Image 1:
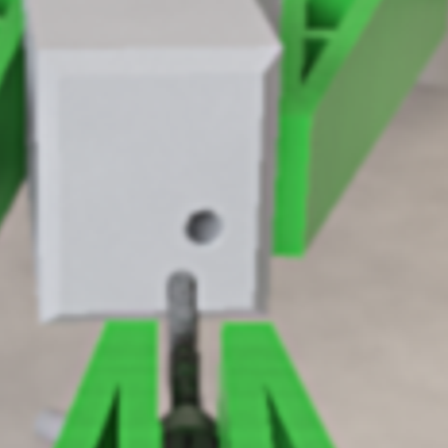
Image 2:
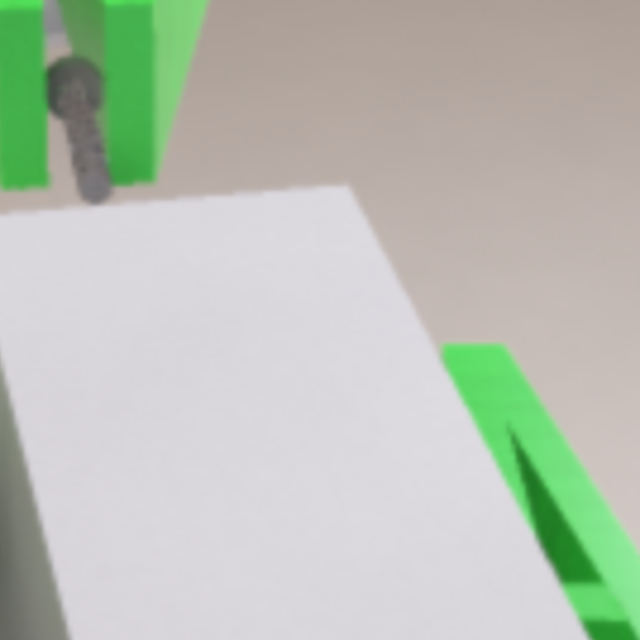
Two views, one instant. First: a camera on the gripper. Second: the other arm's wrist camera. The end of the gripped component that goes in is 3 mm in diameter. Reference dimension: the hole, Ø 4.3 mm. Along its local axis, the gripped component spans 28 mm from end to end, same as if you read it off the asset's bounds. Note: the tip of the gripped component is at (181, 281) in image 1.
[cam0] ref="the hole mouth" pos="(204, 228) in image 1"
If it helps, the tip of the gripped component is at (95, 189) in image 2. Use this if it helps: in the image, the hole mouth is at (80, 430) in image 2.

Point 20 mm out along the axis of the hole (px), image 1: (228, 300)
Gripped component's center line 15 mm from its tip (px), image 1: (184, 369)
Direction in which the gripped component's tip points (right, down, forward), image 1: [-0.01, -0.60, 0.80]
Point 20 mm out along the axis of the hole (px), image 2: (39, 288)
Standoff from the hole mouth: 26.3 mm
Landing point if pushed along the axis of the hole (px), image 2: (157, 366)
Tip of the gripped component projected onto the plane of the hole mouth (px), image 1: (154, 187)
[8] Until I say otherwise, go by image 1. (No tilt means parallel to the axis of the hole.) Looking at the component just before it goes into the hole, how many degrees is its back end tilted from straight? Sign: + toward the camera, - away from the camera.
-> -7°
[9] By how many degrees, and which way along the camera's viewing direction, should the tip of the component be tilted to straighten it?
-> 7° away from the camera
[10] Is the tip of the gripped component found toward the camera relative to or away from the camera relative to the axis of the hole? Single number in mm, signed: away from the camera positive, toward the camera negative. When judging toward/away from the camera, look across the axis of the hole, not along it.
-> -6.6
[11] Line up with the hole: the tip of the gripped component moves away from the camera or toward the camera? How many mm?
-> 6.6 mm away
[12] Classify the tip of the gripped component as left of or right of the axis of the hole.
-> Left
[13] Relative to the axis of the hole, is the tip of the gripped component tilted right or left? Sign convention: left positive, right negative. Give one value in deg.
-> -8
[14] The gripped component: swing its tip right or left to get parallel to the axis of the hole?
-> Left
